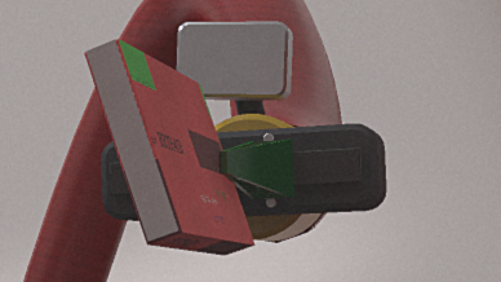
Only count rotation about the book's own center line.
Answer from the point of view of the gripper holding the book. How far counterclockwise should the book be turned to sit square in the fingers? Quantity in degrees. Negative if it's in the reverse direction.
17
